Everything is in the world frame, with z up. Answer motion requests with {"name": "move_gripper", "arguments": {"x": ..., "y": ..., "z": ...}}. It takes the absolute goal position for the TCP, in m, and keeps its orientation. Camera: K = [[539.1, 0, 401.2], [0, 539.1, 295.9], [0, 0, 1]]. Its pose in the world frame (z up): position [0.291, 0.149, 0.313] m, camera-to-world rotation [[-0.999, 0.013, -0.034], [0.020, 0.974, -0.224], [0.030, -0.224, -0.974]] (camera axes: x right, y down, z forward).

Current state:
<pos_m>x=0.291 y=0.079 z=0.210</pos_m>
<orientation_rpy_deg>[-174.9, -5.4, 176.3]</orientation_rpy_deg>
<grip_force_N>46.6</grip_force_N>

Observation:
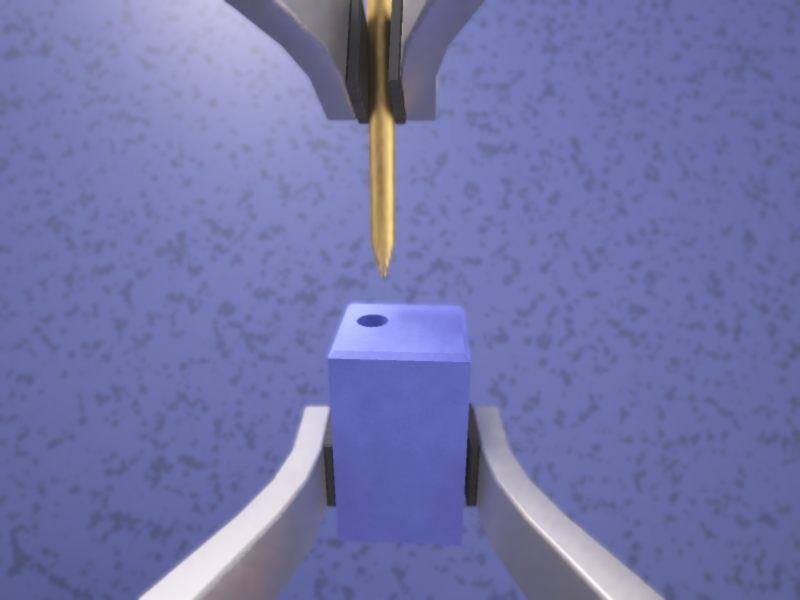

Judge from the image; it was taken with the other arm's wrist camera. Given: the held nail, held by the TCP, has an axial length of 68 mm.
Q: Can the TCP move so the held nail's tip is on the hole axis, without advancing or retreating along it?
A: {"name": "move_gripper", "arguments": {"x": 0.294, "y": 0.081, "z": 0.213}}
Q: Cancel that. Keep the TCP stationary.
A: {"name": "move_gripper", "arguments": {"x": 0.291, "y": 0.079, "z": 0.210}}
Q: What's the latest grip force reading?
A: 46.6 N
